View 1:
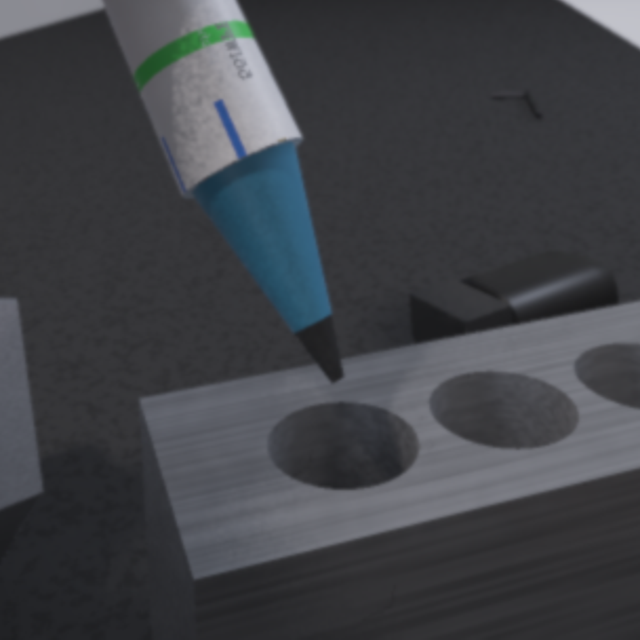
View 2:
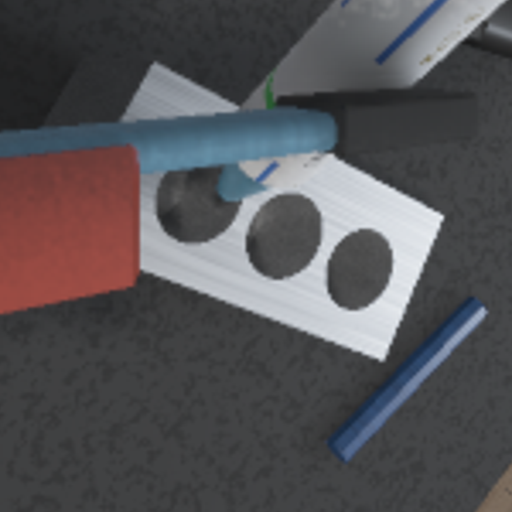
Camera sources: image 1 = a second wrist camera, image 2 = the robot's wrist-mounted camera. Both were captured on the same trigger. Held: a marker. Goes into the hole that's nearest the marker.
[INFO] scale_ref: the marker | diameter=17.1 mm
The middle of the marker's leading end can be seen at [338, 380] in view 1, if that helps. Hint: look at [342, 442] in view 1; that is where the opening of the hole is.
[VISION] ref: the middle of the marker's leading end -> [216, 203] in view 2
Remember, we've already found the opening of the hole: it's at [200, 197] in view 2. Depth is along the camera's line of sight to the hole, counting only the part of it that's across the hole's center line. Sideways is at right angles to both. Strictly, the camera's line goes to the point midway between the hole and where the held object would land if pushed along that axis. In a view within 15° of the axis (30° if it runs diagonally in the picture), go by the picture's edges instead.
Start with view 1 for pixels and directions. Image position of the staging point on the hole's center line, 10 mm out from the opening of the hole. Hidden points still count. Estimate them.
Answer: [337, 354]
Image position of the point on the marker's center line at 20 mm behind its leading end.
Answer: [264, 216]
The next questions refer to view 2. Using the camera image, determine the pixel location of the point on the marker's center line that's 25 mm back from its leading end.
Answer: [273, 145]
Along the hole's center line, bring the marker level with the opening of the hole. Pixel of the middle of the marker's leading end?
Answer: [200, 197]
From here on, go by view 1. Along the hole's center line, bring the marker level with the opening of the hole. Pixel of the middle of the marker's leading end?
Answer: [342, 442]
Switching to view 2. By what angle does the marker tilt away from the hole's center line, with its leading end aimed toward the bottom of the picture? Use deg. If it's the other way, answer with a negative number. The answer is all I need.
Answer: 29
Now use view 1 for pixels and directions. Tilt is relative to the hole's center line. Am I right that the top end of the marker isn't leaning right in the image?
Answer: Yes
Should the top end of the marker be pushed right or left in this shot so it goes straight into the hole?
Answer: Right.
